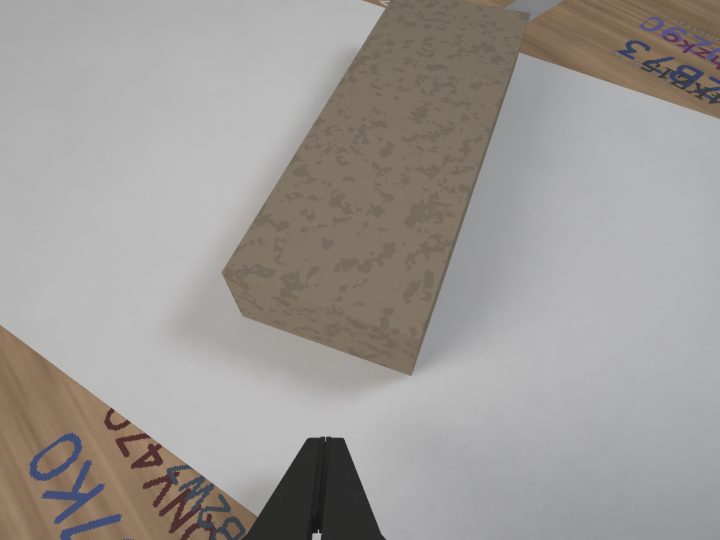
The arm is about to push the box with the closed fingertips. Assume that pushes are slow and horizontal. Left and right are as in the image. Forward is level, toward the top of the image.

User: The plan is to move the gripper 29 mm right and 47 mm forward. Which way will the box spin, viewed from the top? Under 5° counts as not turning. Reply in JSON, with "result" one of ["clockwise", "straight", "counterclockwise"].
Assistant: {"result": "counterclockwise"}
